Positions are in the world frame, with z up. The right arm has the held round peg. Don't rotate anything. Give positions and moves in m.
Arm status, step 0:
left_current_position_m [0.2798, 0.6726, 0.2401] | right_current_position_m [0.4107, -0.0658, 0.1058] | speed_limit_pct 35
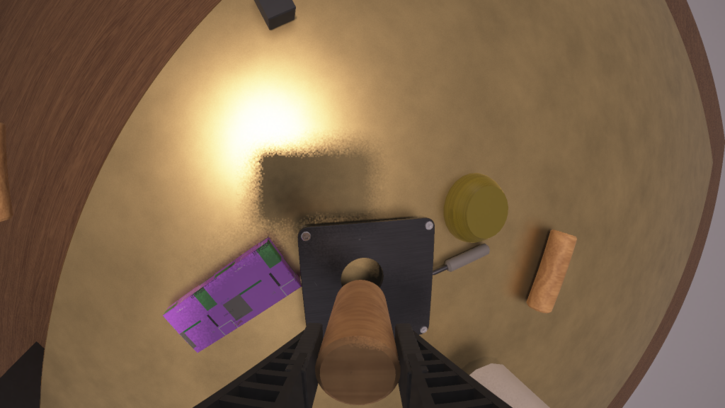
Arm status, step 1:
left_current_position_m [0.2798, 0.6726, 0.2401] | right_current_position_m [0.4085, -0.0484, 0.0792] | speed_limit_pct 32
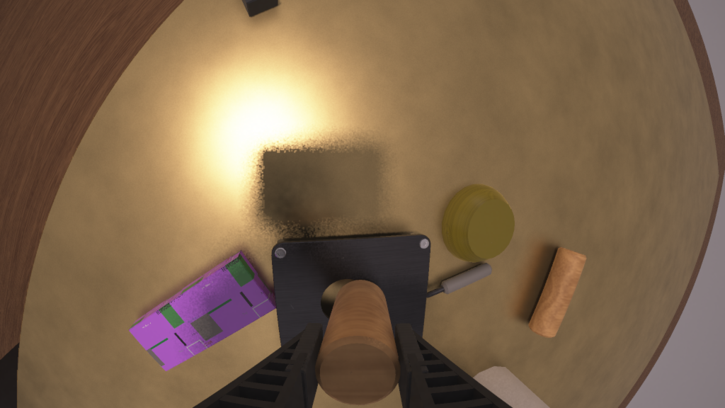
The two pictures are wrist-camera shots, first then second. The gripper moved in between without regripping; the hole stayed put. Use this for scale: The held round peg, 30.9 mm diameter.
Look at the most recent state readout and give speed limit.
32%

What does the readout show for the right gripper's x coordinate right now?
0.4085

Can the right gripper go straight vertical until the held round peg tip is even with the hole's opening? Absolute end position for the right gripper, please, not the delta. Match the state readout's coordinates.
[0.4085, -0.0484, 0.0750]

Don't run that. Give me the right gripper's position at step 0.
[0.4107, -0.0658, 0.1058]
